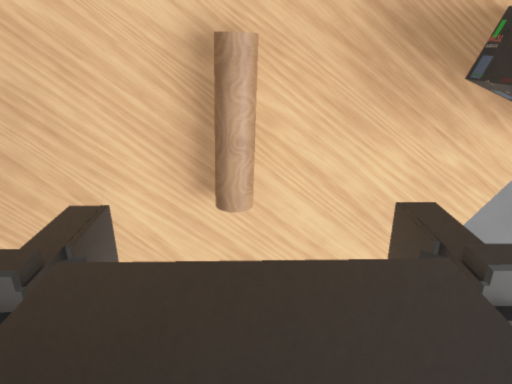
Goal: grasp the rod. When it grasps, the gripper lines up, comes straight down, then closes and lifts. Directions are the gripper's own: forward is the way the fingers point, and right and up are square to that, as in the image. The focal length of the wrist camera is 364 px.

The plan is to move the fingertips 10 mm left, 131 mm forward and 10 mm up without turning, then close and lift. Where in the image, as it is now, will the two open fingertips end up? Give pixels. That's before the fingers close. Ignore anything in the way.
[164, 130] and [309, 128]

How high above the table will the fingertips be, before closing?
42 mm

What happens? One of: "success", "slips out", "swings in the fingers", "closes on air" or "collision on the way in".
closes on air
